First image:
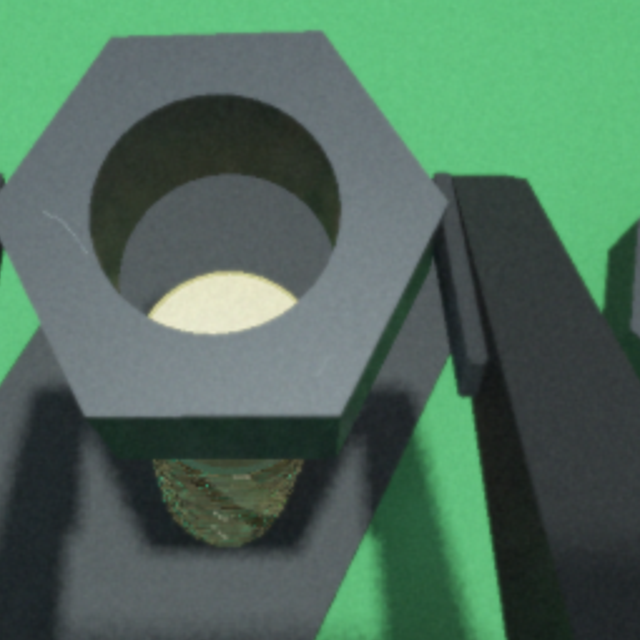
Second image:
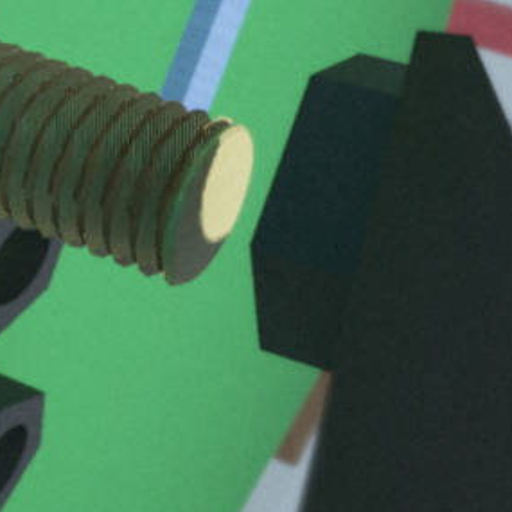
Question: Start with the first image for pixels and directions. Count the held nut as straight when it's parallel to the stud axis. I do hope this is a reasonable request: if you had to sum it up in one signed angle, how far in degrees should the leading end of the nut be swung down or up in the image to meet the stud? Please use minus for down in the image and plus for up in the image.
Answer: +2°
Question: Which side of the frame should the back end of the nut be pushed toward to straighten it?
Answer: Right
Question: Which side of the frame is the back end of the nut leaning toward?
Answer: Left
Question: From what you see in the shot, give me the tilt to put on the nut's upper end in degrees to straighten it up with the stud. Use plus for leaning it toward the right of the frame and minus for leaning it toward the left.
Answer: 4°
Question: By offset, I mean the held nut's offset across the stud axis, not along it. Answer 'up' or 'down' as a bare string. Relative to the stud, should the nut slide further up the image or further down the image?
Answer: down
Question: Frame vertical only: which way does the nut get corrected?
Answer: Toward the bottom
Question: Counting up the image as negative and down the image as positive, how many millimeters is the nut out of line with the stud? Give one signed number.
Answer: -7.6 mm
